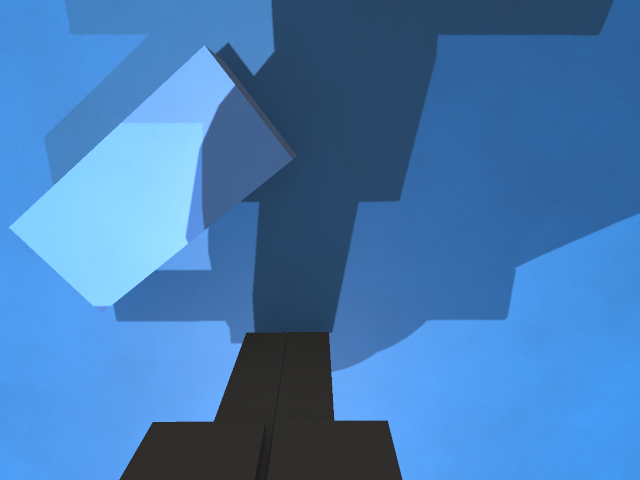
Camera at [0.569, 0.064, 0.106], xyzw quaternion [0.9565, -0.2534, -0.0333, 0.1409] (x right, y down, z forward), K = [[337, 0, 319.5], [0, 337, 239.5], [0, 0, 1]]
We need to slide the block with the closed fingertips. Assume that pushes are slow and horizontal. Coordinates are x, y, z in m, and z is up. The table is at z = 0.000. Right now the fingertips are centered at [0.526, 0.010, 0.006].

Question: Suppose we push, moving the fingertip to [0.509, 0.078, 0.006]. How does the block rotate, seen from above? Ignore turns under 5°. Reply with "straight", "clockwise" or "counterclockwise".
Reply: clockwise
